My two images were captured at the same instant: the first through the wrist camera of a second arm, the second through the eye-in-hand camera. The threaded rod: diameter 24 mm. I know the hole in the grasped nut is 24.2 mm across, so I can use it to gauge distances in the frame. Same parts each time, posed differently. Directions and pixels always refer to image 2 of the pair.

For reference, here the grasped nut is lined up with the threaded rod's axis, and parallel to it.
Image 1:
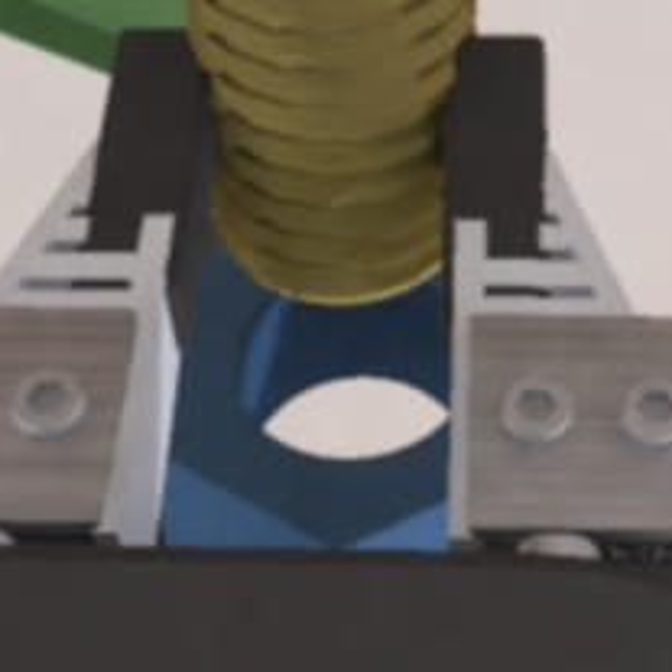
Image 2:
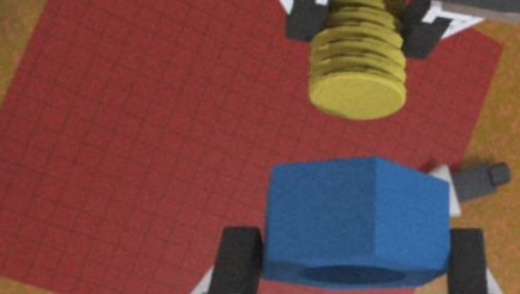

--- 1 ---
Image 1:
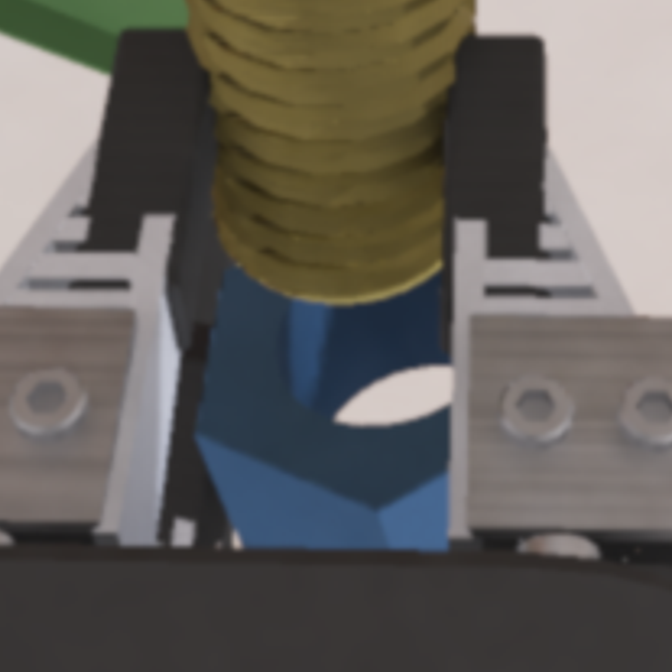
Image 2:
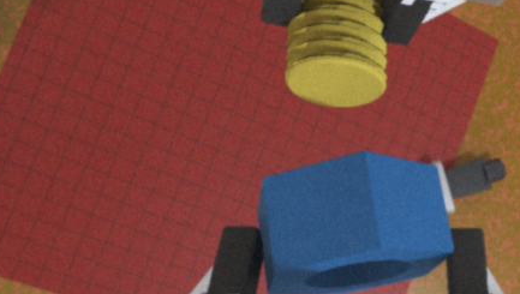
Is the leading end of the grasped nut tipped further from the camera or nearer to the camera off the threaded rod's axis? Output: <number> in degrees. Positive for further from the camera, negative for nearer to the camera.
+2

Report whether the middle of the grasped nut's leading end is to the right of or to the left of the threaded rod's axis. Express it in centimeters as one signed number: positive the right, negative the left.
+0.3
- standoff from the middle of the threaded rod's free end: 2.3 cm

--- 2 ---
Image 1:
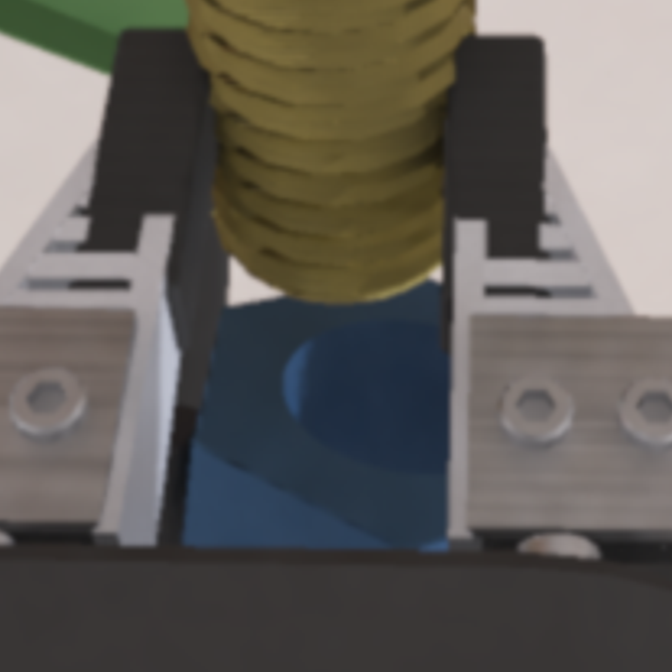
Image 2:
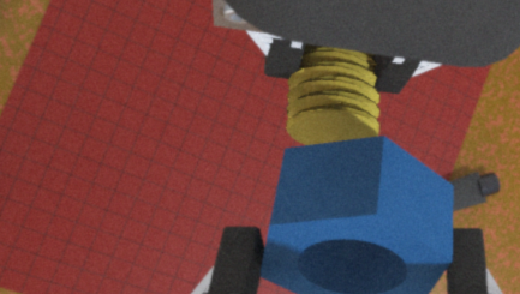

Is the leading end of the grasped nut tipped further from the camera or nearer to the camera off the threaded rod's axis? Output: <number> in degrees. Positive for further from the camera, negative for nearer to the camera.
+19

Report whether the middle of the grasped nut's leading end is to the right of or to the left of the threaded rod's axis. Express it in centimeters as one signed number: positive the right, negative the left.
+0.7
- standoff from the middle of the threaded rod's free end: 1.8 cm

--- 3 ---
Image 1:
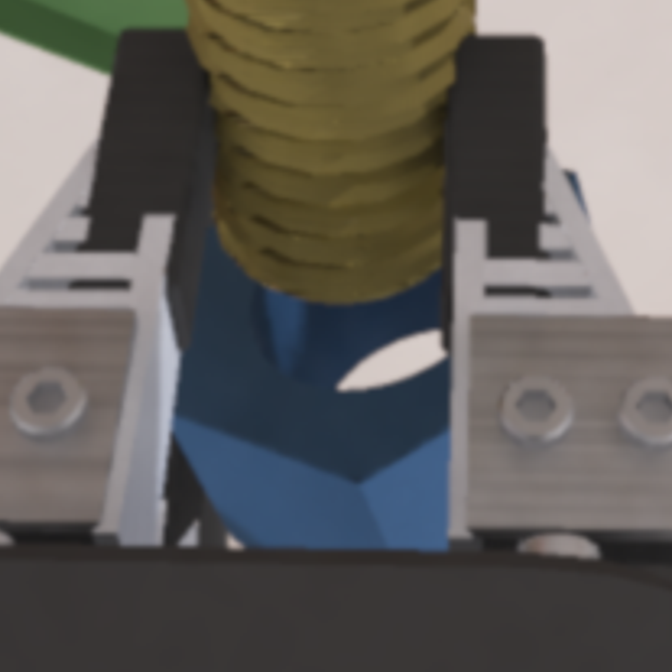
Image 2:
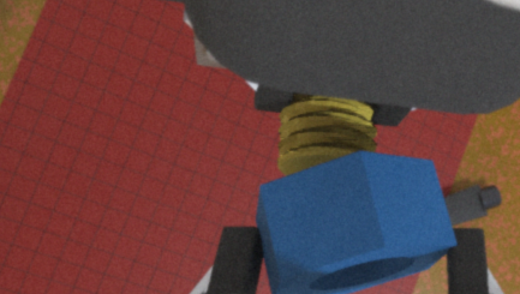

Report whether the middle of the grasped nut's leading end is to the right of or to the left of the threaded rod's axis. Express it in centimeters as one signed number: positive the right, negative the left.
+0.3
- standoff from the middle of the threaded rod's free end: 0.6 cm
